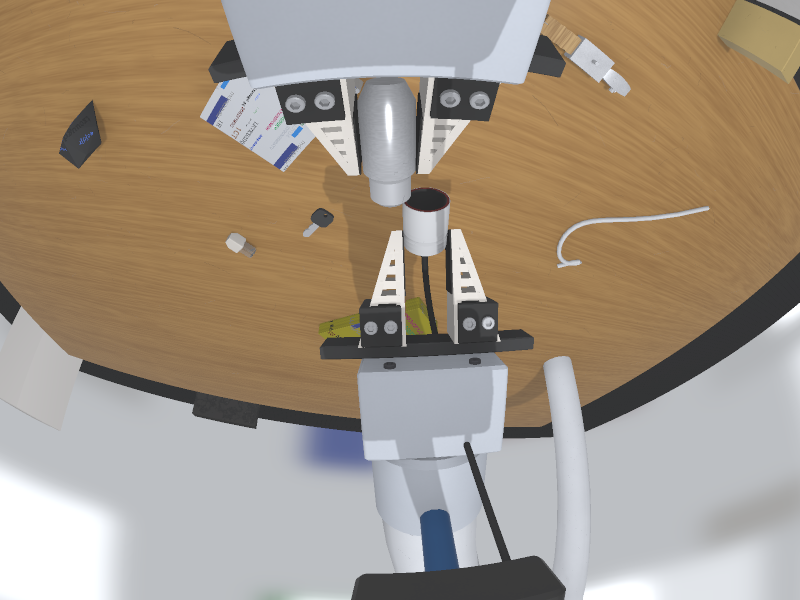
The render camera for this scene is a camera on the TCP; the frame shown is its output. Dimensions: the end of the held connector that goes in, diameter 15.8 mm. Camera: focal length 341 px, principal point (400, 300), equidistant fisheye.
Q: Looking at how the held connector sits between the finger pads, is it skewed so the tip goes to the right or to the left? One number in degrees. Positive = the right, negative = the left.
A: +1.6
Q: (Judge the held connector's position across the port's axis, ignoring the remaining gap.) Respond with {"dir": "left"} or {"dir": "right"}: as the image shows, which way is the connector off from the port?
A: {"dir": "left"}
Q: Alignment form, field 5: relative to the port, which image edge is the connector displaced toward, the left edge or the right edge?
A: Left edge
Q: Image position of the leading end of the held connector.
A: (390, 199)
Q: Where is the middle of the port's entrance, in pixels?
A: (426, 199)
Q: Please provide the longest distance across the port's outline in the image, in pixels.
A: 41 px
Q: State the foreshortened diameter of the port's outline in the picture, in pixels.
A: 22 px
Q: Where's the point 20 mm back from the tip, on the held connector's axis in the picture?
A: (388, 154)
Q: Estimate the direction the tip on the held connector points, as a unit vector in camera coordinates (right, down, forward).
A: [0.02, 0.64, 0.77]
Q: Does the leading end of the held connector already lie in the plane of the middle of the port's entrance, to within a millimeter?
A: Yes
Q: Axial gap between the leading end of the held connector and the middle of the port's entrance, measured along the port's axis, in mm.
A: 0.3 mm
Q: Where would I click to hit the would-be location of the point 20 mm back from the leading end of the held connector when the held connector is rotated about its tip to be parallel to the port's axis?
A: (389, 153)
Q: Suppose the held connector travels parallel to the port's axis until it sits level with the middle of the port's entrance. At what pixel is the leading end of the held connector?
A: (390, 200)
